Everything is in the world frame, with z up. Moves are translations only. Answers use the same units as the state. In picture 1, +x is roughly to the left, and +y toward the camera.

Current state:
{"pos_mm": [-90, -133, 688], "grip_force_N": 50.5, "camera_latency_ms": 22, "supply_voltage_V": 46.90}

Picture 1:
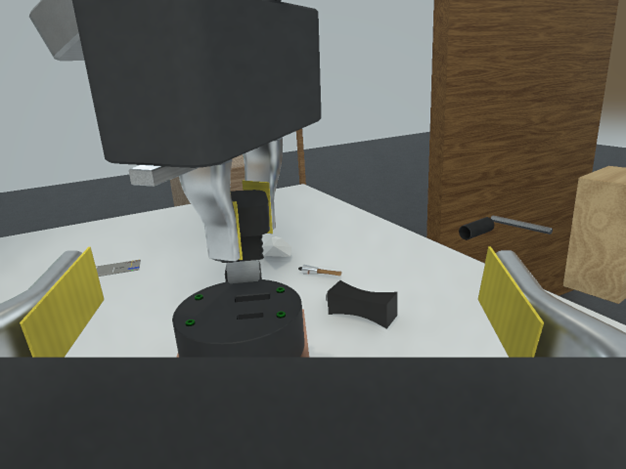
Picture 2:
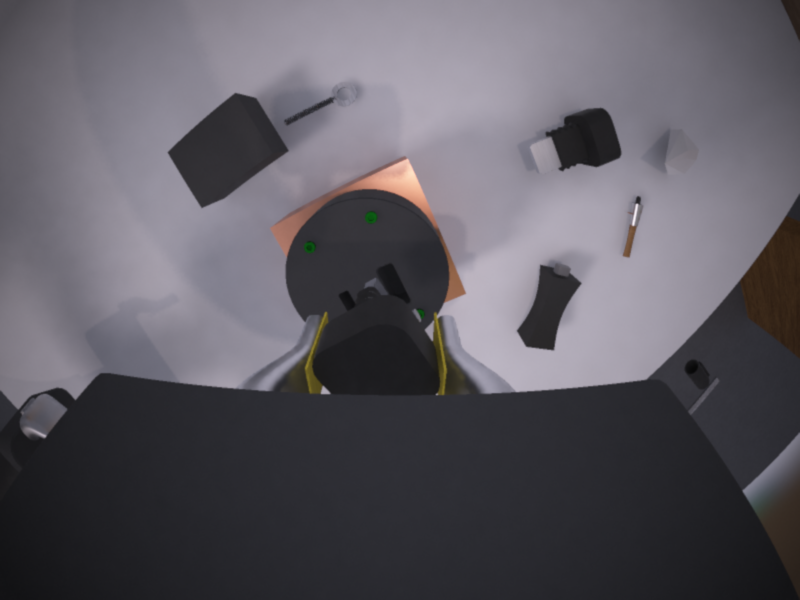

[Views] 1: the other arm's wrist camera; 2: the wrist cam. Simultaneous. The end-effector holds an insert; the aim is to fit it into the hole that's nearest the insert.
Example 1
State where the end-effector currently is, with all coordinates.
[-90, -133, 688]

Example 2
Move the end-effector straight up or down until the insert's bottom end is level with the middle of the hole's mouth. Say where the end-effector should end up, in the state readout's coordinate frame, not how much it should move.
[-90, -133, 676]
